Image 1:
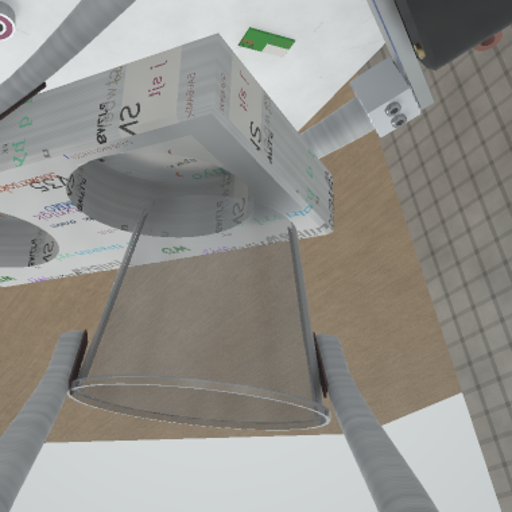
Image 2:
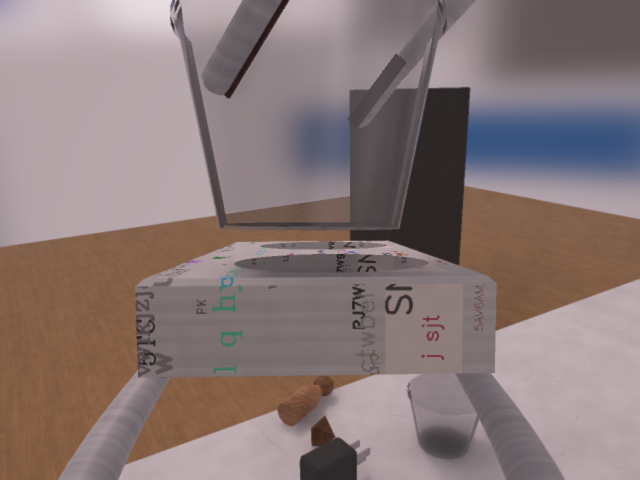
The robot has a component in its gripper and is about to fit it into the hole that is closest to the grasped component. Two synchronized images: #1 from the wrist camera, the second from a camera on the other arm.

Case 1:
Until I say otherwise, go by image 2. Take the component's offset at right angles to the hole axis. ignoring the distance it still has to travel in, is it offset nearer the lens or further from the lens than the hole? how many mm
nearer the lens, 17.1 mm
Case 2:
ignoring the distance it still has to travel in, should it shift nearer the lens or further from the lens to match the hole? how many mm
further from the lens, 17.1 mm
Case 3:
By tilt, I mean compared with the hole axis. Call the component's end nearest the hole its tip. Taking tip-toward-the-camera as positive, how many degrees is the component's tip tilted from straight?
3 degrees
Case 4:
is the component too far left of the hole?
yes
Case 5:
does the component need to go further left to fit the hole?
no
